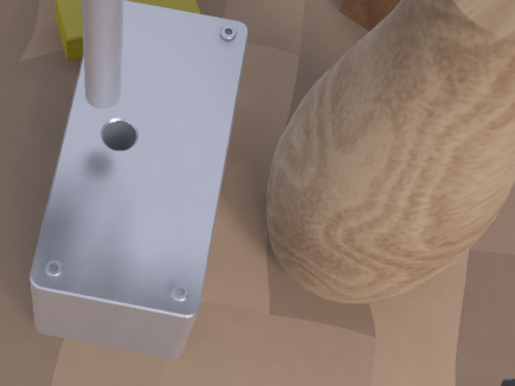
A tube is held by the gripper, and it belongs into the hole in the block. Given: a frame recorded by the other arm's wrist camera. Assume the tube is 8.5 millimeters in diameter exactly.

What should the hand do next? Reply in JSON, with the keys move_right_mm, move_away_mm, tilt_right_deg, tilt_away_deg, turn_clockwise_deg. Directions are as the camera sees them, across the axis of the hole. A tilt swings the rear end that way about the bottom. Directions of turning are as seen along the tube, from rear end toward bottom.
{"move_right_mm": 4.9, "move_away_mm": -0.5, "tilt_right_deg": 2, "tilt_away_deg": 0, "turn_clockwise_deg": 0}
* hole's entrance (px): [119, 134]
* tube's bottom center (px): [102, 93]
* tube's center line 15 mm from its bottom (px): [102, 48]
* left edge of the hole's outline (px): [102, 133]
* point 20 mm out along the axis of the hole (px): [124, 82]
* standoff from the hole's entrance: 14.7 mm
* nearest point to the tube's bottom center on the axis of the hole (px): [123, 97]
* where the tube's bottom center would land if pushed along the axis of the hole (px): [100, 131]
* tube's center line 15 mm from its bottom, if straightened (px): [105, 48]
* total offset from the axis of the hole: 4.9 mm
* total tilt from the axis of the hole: 2°
